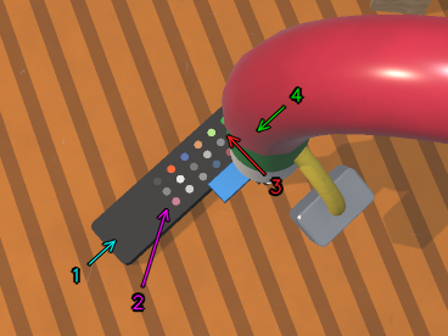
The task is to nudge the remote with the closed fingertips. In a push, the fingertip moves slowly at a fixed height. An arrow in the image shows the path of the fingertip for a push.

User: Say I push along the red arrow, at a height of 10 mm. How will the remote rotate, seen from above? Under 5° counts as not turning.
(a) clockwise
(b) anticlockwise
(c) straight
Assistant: b
